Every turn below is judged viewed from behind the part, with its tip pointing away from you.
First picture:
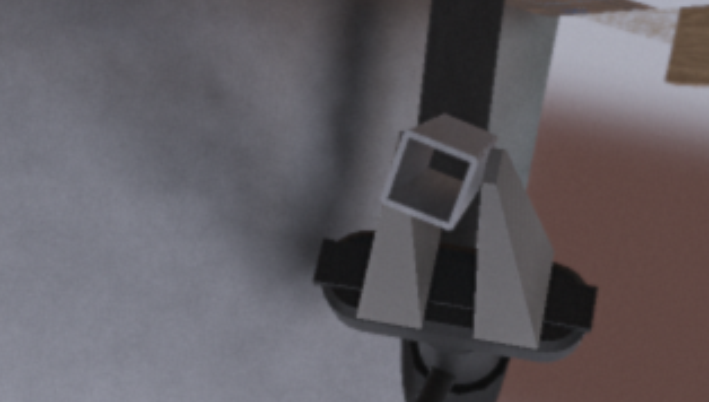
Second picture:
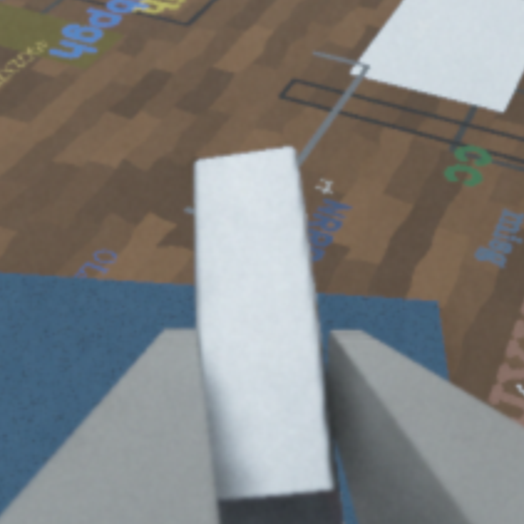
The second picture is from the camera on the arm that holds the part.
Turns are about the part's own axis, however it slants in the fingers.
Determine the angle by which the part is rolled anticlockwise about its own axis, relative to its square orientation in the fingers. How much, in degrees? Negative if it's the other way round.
12
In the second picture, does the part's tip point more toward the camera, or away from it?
away
